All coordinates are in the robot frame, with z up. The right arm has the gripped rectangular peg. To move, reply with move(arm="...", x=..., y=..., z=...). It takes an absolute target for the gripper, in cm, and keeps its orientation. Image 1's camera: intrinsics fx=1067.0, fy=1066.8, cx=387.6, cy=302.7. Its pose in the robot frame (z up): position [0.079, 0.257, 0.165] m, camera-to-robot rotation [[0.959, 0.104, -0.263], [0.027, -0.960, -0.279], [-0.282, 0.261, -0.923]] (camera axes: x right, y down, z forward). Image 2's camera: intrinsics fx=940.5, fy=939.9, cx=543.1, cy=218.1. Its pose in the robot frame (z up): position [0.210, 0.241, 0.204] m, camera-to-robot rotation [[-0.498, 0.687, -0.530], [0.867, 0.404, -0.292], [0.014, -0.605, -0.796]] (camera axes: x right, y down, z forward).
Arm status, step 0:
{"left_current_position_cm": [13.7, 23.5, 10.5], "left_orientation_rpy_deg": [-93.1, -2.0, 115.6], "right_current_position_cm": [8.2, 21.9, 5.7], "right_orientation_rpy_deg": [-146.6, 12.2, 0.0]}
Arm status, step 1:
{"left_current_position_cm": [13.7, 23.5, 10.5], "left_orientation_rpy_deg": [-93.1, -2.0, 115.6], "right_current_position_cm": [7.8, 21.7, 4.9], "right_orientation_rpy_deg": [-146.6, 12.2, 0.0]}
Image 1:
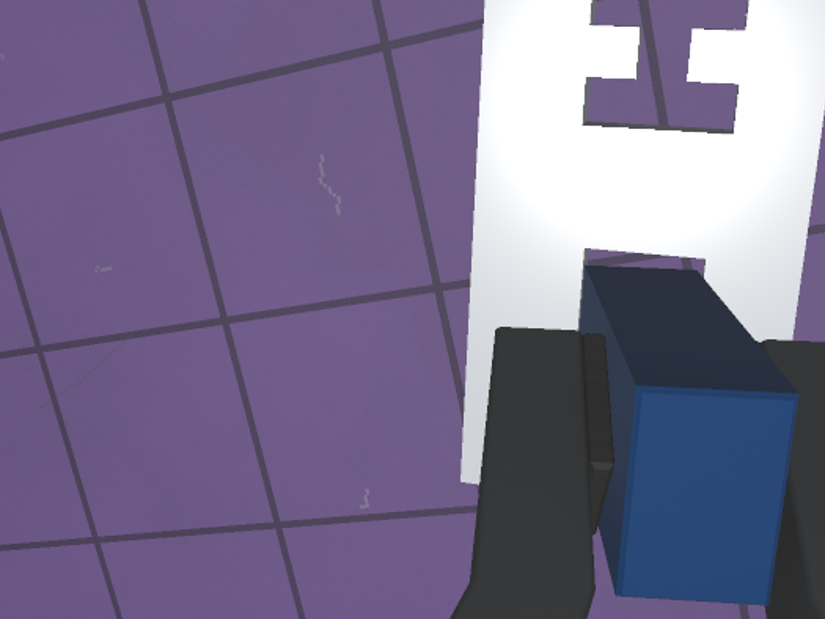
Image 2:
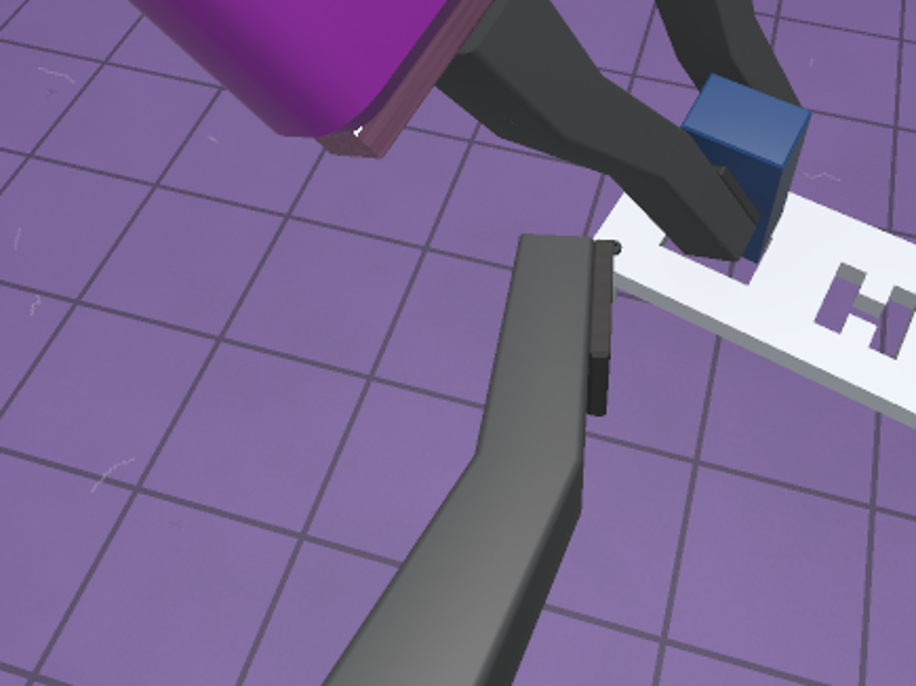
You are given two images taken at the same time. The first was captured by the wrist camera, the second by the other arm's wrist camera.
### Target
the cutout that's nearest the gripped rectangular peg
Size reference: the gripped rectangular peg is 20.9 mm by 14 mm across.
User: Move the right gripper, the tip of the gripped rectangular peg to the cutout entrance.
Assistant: move(arm="right", x=7.8, y=21.6, z=4.0)

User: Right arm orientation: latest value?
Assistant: [-146.6, 12.2, 0.0]
